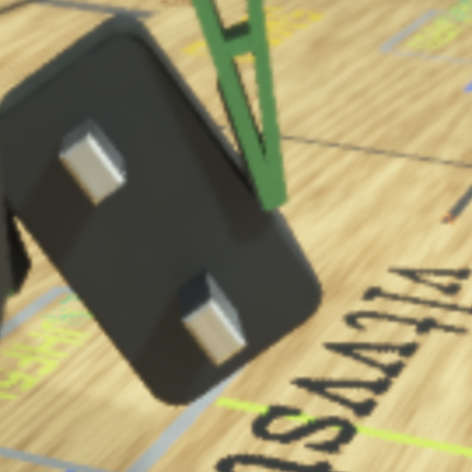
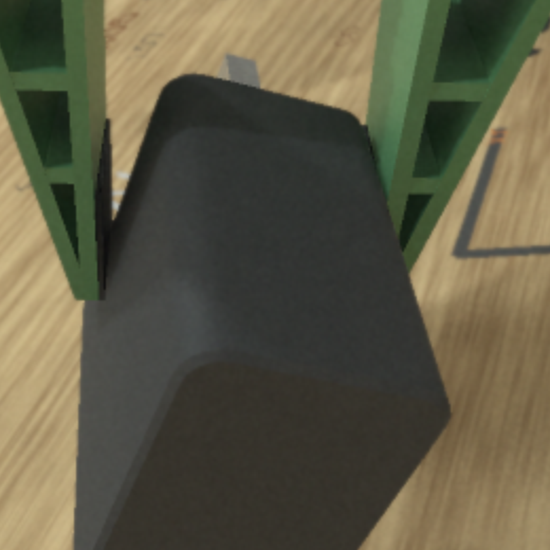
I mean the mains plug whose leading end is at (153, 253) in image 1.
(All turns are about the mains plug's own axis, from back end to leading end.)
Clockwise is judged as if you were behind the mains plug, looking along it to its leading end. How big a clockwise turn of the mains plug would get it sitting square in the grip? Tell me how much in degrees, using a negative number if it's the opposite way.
-17
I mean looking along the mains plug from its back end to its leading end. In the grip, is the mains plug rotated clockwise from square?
Yes
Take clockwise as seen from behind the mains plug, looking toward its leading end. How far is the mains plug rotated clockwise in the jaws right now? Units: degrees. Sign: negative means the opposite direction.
17
